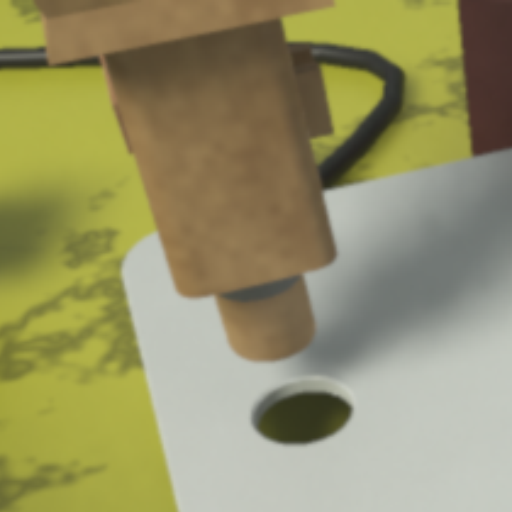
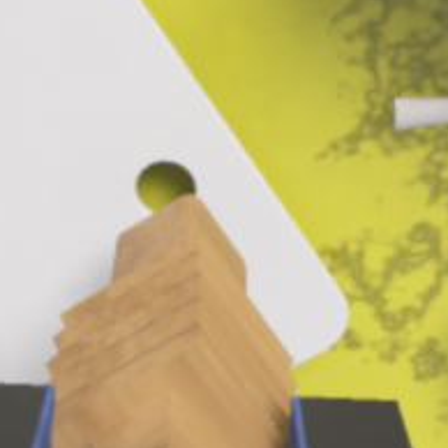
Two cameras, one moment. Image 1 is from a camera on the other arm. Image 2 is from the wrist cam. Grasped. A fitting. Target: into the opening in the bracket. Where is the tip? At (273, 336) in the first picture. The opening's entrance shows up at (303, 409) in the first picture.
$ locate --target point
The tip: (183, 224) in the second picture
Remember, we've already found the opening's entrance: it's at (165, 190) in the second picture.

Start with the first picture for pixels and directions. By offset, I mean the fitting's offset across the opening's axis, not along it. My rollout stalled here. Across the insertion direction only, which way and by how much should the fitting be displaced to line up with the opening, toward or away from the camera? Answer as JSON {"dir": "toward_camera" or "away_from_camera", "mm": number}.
{"dir": "toward_camera", "mm": 6}
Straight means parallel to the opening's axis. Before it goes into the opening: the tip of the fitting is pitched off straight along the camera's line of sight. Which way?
Toward the lens
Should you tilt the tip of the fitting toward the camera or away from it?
away
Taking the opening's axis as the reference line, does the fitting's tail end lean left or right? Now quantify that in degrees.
1° left
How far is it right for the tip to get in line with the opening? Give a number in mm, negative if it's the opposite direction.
2
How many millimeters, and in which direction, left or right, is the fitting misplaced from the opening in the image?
2 mm, left
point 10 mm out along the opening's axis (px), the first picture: (289, 351)
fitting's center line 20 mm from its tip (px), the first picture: (236, 203)
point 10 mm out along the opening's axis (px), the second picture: (161, 207)
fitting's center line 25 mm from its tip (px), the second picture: (180, 279)
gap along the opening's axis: 8 mm
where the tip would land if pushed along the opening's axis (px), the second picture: (185, 209)
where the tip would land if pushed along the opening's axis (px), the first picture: (285, 384)
